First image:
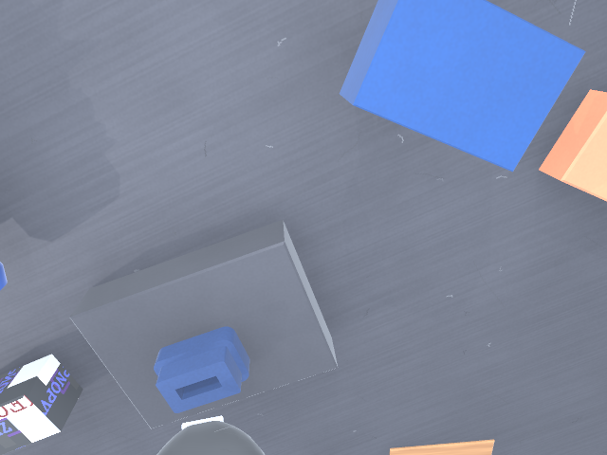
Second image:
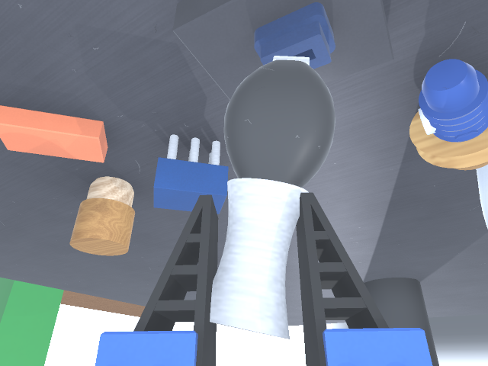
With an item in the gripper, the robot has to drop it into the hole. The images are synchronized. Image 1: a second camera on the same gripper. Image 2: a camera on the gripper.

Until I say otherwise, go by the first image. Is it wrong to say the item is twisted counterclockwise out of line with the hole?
Yes

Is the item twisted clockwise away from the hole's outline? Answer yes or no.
Yes

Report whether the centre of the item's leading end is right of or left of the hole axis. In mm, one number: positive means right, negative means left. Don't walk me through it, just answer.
2.8

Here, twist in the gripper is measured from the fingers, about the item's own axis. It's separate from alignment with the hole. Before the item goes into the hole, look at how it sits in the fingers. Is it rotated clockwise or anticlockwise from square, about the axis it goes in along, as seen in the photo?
It's rotated anticlockwise from square.

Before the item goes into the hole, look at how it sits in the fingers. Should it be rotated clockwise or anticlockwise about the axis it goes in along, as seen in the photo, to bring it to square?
It should be rotated clockwise.

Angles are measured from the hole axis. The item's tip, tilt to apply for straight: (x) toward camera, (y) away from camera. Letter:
x

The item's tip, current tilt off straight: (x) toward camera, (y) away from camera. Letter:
y

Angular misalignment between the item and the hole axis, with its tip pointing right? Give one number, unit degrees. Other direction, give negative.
-10.2

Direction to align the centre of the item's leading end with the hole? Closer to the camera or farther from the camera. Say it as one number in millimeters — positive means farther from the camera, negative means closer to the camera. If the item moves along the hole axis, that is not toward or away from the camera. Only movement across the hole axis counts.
-5.7

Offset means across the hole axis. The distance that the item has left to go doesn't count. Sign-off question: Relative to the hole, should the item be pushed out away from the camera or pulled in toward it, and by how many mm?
In toward the camera, 5.7 mm
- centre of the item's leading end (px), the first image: (202, 423)
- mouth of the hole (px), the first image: (198, 388)
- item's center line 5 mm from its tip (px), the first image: (203, 437)
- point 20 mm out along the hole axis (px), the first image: (185, 453)
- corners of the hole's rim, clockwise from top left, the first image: (174, 389), (216, 375), (222, 386), (181, 400)
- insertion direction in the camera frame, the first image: [-0.07, -0.41, 0.91]
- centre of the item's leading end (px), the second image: (291, 59)
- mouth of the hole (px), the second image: (295, 60)
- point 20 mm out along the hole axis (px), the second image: (299, 108)
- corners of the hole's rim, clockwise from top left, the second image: (275, 63), (311, 48), (316, 58), (281, 71)
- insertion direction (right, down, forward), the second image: [0.01, -0.87, 0.48]
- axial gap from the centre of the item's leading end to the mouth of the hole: 6.3 mm
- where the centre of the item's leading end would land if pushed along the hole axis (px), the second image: (290, 45)
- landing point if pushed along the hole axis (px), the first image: (206, 404)

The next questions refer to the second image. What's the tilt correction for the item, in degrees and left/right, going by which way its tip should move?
11.4° left

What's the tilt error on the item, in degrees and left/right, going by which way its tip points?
11.4° right
